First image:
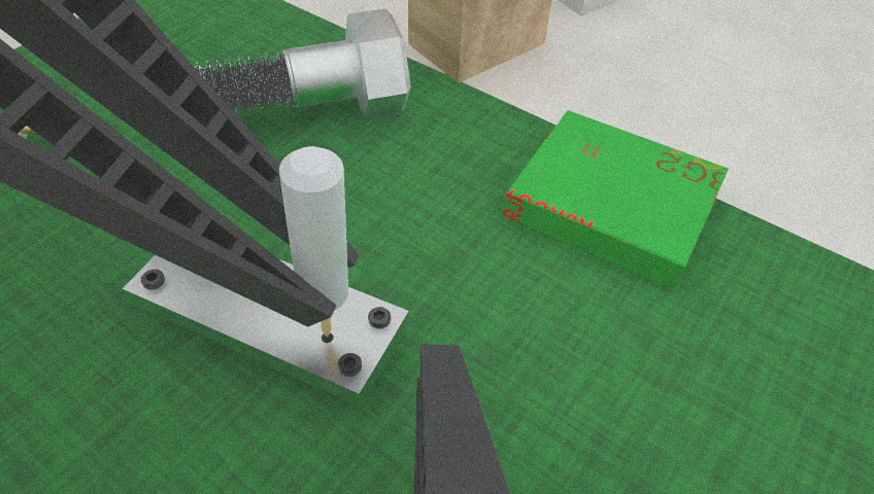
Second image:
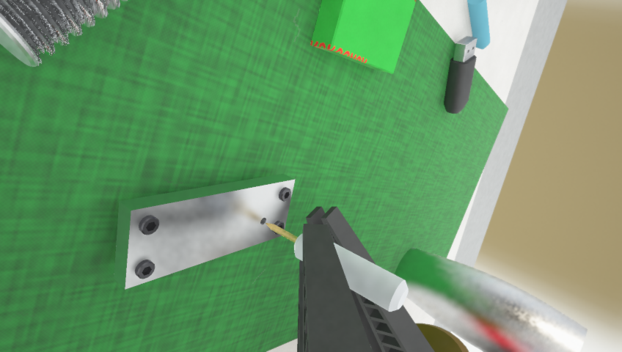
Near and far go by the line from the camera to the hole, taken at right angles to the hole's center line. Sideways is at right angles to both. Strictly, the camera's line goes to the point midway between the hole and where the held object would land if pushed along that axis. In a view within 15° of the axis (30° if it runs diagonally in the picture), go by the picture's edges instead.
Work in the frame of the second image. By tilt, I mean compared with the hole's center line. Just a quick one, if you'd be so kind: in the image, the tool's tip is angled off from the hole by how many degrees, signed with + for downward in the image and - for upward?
+2°

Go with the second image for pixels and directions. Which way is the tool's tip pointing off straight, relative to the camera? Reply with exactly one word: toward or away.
toward

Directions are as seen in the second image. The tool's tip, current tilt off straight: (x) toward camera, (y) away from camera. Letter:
x
